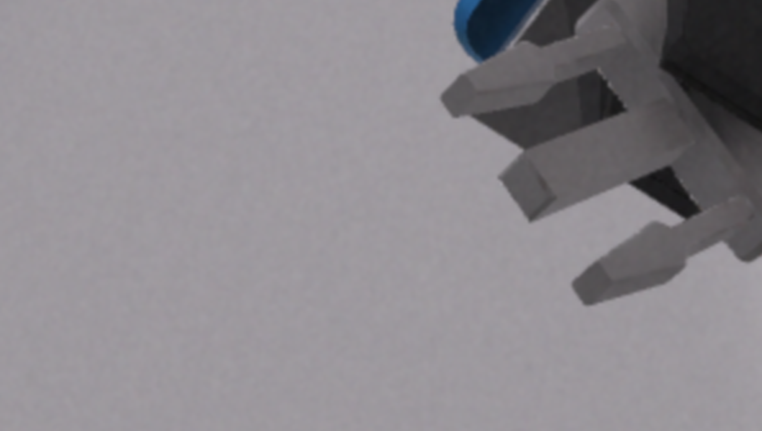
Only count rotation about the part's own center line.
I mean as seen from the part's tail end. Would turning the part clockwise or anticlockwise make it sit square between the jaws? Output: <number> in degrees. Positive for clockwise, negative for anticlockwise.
7
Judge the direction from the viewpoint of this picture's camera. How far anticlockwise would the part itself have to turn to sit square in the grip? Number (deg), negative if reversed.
7
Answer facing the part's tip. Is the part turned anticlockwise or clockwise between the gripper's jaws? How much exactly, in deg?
Clockwise, 7 degrees
